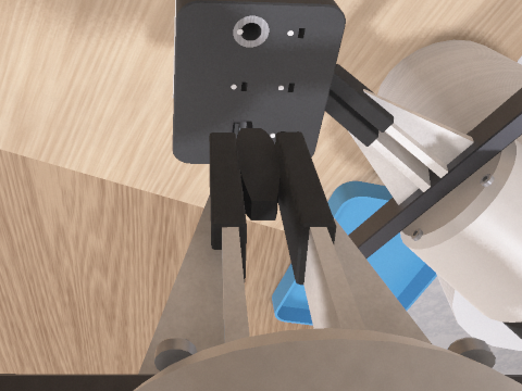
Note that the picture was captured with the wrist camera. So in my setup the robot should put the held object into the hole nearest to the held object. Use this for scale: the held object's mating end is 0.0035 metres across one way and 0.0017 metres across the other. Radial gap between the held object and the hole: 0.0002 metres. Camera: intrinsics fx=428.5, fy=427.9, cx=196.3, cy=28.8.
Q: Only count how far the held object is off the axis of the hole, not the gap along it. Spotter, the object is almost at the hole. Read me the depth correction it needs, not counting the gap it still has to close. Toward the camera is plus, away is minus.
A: -4.0 mm
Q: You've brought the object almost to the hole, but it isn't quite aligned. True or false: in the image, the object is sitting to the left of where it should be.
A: True
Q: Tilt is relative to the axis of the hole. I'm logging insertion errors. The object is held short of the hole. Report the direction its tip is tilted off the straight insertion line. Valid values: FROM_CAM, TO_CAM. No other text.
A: FROM_CAM
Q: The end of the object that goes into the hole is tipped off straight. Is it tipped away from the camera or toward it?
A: away
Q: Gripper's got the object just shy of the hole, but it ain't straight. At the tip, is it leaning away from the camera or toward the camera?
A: Away
